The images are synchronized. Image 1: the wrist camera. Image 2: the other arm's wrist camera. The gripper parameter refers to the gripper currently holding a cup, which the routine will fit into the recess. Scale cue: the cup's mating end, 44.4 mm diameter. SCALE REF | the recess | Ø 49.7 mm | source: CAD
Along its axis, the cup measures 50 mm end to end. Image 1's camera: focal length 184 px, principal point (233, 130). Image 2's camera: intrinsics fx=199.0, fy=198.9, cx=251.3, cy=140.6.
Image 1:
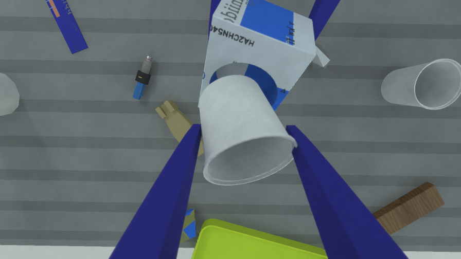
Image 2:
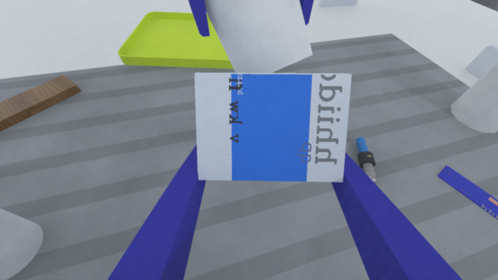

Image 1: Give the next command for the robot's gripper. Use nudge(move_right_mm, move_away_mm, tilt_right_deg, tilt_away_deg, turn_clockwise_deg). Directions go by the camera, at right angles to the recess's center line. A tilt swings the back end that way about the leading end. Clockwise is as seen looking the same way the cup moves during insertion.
nudge(6.6, -2.0, -24, 6, 0)
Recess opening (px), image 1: (242, 92)
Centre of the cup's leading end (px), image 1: (230, 101)
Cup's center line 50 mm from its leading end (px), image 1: (251, 164)
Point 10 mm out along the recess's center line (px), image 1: (240, 102)
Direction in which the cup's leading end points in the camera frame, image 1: [-0.23, -0.78, 0.58]
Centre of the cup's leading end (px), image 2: (275, 71)
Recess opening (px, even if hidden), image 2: (265, 86)
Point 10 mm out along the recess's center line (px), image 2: (265, 68)
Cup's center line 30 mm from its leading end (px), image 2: (256, 18)
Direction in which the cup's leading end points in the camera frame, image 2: [0.39, 0.88, 0.26]
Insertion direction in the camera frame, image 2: [-0.01, 0.99, 0.15]
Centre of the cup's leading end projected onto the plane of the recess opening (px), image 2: (275, 87)
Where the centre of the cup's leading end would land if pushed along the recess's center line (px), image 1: (233, 92)
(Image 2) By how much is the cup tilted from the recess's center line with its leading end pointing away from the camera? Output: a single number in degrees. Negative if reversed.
+10
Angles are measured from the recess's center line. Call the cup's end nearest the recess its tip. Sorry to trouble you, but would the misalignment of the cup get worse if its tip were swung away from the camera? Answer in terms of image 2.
Yes
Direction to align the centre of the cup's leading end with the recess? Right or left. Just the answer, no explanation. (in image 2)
Left
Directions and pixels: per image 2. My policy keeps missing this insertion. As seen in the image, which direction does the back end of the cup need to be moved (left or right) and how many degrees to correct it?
Right, 23 degrees
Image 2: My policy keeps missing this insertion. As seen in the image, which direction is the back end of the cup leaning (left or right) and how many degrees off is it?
Left, 23 degrees
